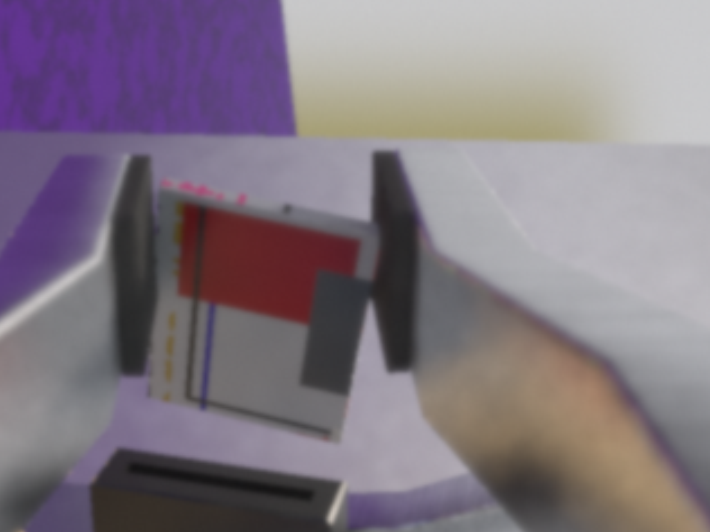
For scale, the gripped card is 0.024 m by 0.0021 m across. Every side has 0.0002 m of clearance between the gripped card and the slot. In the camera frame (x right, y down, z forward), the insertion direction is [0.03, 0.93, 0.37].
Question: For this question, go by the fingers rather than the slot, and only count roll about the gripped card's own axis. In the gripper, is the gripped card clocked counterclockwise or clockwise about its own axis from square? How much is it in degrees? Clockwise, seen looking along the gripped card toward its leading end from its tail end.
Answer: 14° clockwise
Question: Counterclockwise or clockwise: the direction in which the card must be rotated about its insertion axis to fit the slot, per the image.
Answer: clockwise
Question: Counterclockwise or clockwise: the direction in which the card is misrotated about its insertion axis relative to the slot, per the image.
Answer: counterclockwise
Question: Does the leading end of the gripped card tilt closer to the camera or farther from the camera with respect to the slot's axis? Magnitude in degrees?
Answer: 17° farther
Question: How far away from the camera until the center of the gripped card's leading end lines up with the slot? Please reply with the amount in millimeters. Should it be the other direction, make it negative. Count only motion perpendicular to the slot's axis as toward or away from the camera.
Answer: 0.0
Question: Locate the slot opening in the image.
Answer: (217, 481)
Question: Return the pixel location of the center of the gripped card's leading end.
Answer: (244, 415)
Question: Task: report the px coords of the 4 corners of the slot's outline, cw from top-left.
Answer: (130, 461), (316, 490), (311, 501), (122, 472)
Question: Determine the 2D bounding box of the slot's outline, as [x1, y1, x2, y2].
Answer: [122, 461, 316, 501]
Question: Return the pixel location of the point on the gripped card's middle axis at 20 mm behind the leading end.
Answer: (260, 291)
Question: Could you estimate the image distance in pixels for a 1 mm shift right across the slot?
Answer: 8.1
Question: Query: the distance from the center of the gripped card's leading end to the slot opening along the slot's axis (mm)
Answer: 9.1
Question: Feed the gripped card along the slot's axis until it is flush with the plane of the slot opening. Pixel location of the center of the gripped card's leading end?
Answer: (246, 480)
